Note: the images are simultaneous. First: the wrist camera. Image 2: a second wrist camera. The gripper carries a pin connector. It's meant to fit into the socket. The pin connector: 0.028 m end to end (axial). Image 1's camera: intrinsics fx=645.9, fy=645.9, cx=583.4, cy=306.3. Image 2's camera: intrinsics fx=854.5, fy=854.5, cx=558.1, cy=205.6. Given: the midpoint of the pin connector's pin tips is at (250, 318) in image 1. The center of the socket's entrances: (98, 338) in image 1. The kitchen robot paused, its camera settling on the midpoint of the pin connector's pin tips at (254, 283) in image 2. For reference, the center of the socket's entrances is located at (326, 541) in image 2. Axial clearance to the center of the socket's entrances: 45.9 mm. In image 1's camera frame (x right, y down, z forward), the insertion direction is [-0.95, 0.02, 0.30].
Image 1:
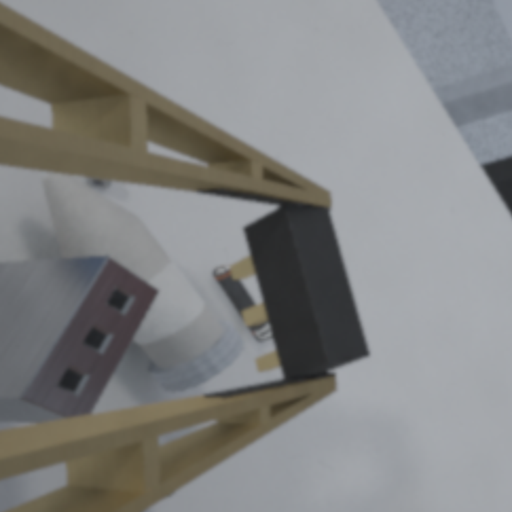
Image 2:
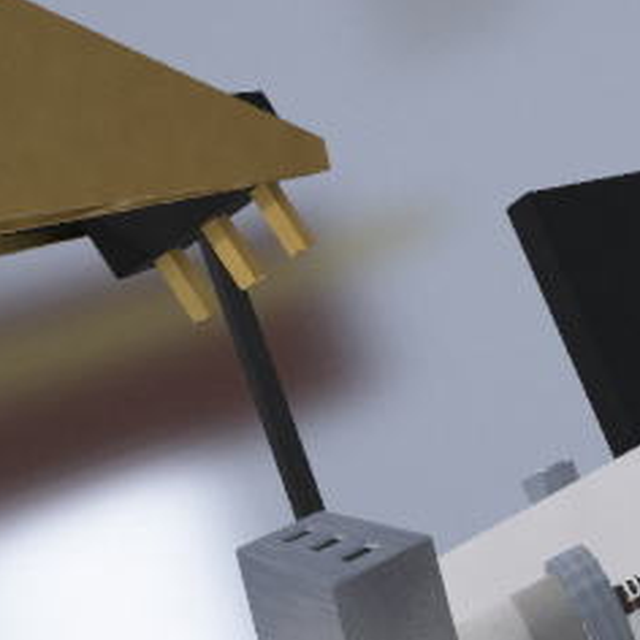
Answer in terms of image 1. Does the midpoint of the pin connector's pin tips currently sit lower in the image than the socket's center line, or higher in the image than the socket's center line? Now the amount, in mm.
5 mm higher
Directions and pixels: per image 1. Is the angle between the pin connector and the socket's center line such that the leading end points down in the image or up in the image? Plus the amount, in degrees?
16° down
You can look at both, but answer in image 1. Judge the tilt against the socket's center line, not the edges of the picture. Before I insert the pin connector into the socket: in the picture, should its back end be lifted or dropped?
Dropped
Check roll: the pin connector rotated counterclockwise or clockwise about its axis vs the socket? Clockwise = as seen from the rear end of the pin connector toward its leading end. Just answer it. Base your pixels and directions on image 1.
Counterclockwise
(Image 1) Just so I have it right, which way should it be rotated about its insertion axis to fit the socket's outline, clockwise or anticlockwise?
Clockwise
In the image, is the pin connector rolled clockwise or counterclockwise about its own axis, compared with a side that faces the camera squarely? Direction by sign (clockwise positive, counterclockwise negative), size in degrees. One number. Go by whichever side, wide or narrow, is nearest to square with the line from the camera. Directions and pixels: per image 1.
+17
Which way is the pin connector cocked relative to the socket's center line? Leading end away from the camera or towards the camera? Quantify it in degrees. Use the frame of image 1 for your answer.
9° away
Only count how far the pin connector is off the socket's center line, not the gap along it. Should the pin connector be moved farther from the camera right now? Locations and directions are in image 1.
No
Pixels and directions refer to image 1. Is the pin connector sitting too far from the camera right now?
Yes
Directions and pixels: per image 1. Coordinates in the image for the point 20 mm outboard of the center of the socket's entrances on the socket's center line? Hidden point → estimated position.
(155, 338)
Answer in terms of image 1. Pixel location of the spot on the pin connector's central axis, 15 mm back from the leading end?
(290, 299)
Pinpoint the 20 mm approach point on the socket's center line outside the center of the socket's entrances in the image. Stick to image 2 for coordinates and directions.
(297, 428)
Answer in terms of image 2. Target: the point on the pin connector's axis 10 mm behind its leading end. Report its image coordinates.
(223, 236)
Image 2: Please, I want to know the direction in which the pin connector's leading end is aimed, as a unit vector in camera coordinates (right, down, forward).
[0.54, 0.84, 0.03]
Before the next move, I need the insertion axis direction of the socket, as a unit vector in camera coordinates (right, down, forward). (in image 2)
[0.25, 0.97, -0.02]
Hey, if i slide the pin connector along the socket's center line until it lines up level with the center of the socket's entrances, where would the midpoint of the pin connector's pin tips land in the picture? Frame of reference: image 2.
(318, 534)
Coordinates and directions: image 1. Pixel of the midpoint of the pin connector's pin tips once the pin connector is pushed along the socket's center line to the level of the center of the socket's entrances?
(114, 321)
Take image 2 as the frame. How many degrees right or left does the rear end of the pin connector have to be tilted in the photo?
18° right.
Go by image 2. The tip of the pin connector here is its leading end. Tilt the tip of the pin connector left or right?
Left
